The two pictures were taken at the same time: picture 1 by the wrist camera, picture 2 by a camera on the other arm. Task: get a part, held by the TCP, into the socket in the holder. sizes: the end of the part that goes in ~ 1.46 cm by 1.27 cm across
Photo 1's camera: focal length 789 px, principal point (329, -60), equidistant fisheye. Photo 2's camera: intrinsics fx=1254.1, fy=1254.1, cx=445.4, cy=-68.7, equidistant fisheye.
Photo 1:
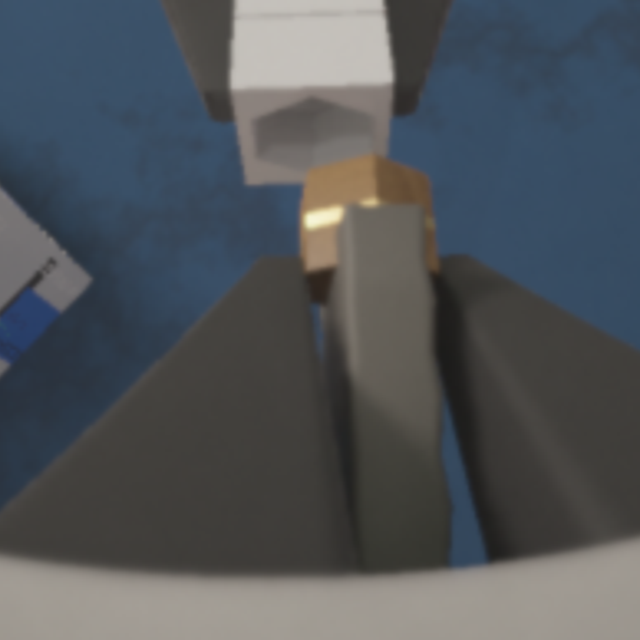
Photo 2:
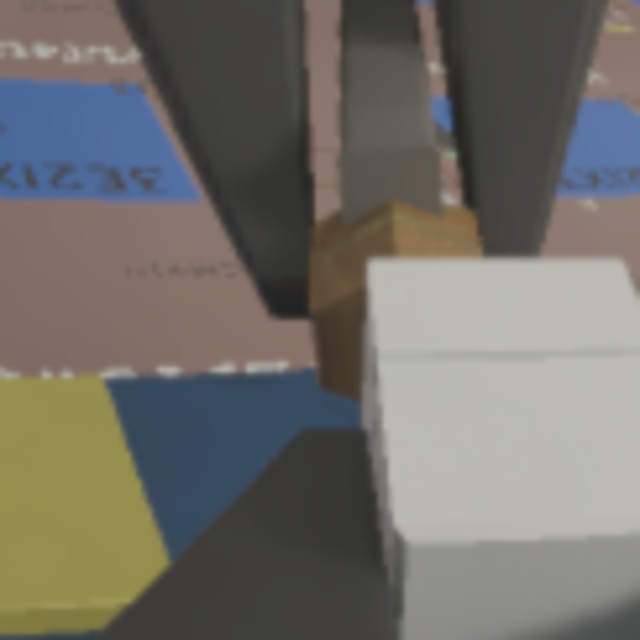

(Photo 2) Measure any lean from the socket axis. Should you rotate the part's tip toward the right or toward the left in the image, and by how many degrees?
Toward the right, 2°
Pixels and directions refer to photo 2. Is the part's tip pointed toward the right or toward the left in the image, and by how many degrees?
Toward the left, 2°
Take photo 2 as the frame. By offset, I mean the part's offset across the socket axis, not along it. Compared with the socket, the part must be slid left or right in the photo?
Right
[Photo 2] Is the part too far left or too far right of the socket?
left
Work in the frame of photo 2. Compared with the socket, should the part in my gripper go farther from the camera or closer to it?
It should go closer to the camera.
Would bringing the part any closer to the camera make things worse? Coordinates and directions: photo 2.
No
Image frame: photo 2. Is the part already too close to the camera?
No
